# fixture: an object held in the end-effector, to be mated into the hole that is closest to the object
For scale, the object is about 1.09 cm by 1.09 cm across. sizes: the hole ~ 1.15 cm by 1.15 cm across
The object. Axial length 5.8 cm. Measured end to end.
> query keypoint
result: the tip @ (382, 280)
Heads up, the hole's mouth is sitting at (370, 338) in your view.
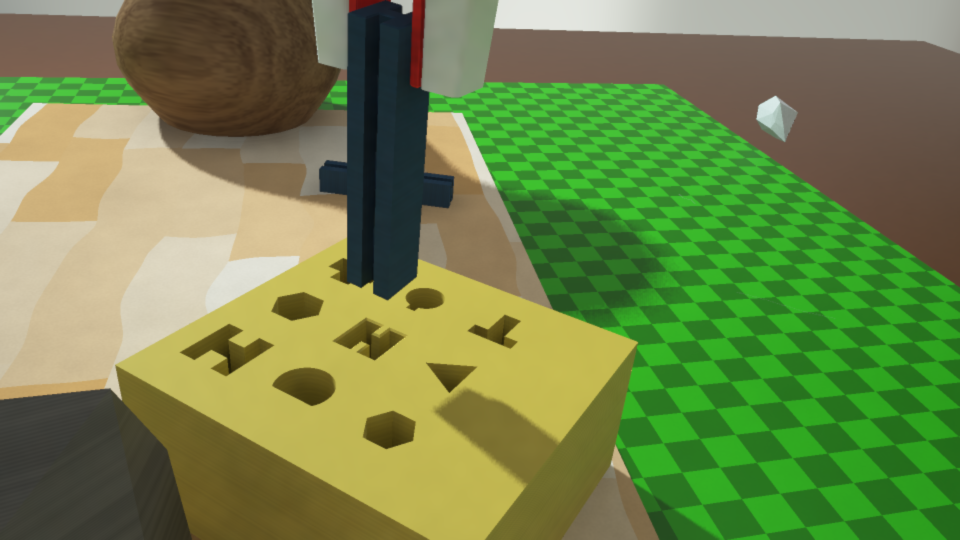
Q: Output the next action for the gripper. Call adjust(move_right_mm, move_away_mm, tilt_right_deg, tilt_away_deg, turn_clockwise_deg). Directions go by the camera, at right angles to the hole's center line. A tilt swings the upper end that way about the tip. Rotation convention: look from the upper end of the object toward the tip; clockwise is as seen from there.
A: adjust(-2.5, 2.0, -1, 6, 1)
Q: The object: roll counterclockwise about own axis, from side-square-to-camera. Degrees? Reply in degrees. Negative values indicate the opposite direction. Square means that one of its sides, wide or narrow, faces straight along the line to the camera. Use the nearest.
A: -35
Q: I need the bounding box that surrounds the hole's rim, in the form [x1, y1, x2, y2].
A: [335, 320, 405, 357]
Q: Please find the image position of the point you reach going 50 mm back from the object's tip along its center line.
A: (390, 58)
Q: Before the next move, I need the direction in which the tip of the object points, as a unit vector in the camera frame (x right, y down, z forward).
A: [-0.11, 0.80, 0.58]
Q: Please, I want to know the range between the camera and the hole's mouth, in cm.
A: 18.0 cm
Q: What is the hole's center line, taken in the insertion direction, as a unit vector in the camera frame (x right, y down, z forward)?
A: [-0.08, 0.86, 0.50]
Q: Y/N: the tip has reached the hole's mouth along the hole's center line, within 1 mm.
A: No
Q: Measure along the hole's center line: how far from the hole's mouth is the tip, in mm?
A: 16.9 mm
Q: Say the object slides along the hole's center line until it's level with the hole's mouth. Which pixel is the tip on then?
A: (381, 343)
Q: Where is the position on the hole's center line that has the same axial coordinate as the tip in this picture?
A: (371, 275)
